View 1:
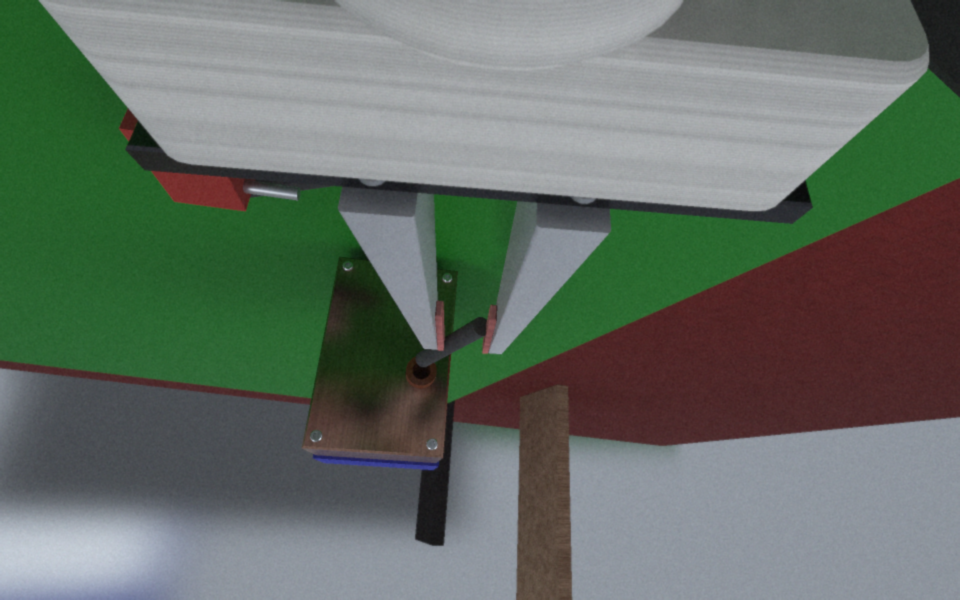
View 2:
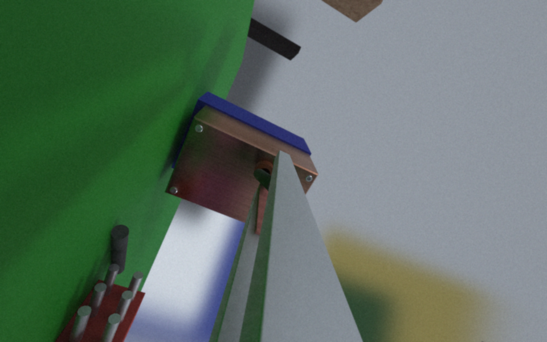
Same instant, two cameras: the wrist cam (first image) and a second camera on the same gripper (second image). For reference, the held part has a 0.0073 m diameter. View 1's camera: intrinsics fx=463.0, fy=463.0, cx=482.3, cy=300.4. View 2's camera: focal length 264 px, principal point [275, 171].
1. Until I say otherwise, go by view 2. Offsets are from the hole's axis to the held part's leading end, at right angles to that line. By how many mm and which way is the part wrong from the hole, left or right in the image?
4 mm left

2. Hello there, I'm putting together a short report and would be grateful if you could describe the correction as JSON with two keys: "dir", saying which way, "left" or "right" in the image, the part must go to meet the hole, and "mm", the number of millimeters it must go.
{"dir": "right", "mm": 4}
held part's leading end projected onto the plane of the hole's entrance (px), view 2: [258, 171]
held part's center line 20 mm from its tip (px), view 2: [263, 177]
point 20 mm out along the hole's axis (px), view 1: [423, 359]

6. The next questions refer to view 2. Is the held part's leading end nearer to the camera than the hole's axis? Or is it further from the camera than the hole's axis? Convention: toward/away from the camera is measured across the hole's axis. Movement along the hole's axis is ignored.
nearer
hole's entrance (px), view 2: [264, 173]
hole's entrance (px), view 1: [421, 370]

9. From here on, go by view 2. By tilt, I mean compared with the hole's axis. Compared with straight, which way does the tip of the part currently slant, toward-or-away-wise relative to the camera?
Away from the camera

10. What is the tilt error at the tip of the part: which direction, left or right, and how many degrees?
Left, 9°

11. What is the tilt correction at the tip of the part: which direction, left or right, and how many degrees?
Right, 9°
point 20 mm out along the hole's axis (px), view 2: [264, 187]
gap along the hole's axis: 5 mm
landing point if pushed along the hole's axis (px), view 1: [422, 361]
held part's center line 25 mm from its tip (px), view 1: [446, 346]
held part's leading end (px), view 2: [258, 174]
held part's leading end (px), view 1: [423, 359]
